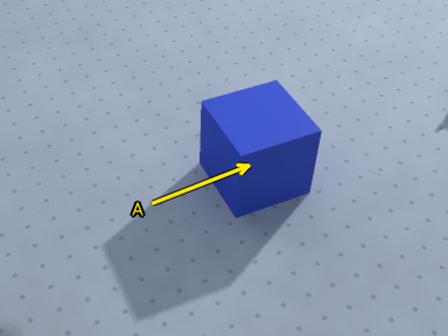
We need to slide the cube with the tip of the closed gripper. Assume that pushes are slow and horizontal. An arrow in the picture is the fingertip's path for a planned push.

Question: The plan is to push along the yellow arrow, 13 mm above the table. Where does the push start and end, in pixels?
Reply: From [153, 203] to [248, 165]

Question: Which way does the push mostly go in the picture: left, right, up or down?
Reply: right

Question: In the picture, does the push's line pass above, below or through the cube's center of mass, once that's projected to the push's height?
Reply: Through it

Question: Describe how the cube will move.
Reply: It slides along with almost no turn.
